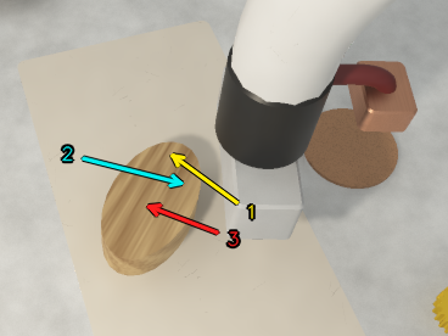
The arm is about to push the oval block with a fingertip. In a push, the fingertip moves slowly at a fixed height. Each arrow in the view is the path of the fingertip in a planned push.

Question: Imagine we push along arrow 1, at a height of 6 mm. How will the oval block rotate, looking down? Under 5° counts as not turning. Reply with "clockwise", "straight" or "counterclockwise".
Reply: counterclockwise

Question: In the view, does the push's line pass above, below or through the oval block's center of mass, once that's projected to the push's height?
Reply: Above it

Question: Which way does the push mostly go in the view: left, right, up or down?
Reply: left

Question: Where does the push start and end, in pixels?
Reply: From [237, 202] to [173, 155]
